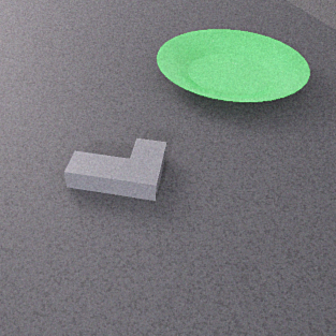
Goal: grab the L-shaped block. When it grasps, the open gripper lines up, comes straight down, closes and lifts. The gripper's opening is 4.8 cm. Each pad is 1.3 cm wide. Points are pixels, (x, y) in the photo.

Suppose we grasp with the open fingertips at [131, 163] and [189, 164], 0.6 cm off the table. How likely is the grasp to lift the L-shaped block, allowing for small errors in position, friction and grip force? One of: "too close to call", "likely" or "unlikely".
unlikely
